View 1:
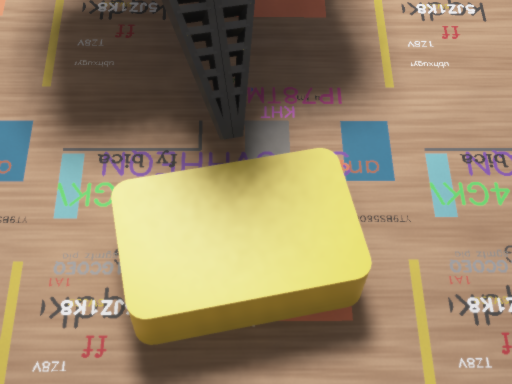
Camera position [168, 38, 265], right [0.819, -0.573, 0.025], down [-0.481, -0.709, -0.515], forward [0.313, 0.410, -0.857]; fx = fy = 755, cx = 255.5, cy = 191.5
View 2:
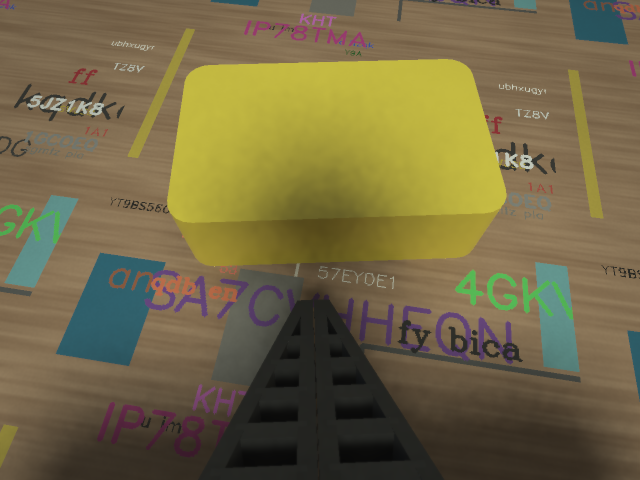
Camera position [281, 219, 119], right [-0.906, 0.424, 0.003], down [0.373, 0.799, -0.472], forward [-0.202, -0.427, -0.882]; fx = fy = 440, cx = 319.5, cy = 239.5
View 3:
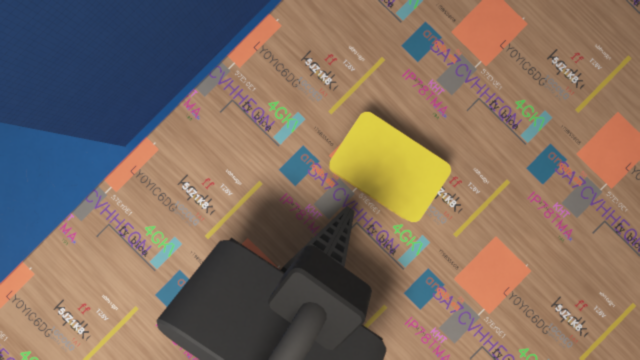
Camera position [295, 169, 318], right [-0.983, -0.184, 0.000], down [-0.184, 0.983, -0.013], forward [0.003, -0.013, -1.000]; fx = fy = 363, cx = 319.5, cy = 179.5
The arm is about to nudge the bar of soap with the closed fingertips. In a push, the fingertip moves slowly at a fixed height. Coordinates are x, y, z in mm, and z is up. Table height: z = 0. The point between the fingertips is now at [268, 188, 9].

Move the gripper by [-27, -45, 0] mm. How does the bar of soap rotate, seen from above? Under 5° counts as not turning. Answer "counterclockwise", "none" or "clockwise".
none
